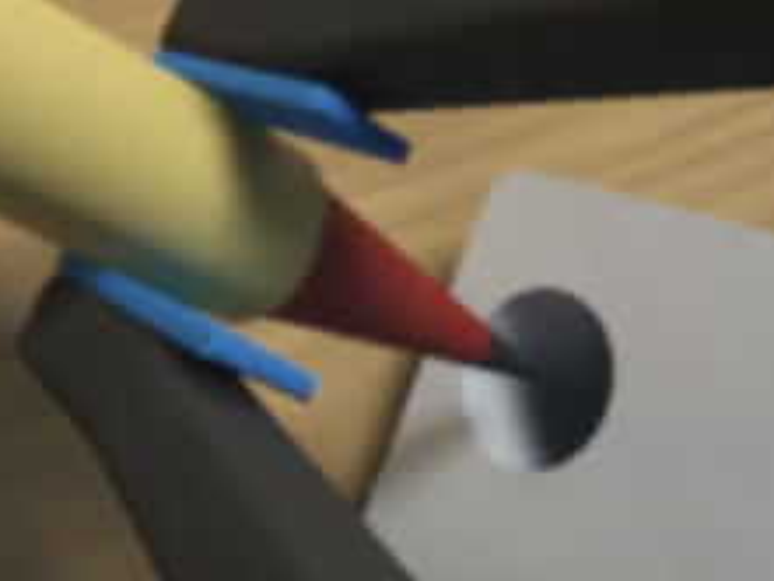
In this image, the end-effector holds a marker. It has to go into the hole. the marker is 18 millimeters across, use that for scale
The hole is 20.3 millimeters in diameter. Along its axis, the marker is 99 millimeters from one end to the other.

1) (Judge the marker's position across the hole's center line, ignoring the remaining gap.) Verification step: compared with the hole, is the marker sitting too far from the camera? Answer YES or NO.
NO
